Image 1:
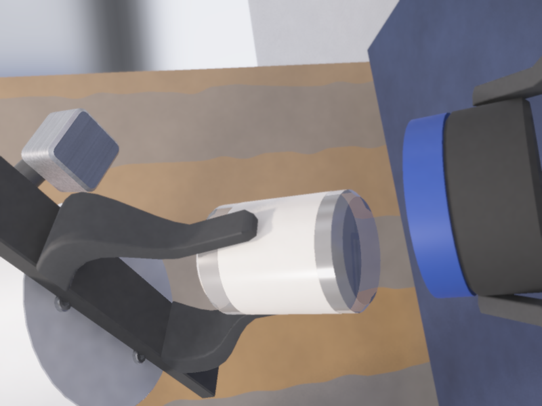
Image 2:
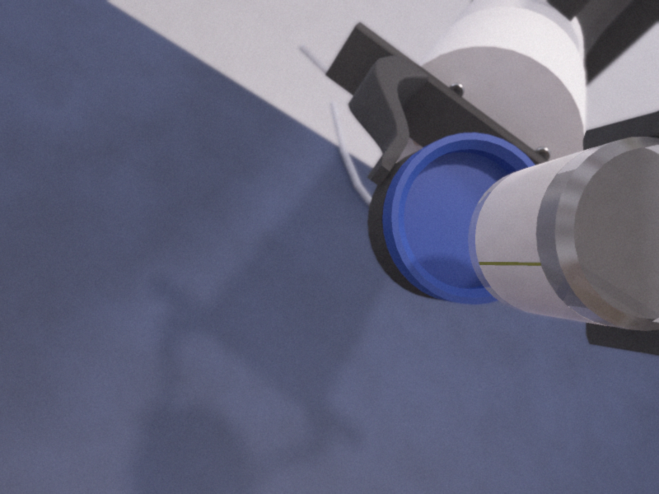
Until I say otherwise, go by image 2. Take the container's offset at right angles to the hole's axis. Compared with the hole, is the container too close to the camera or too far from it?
Too far
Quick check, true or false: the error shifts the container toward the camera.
False
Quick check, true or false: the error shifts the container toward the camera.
False
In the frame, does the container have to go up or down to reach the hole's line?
It has to go up in the frame.
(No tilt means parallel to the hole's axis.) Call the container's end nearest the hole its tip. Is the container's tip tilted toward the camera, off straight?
No.
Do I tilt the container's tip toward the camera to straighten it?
Yes.
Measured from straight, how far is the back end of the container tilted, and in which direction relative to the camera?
2.0°, toward the camera
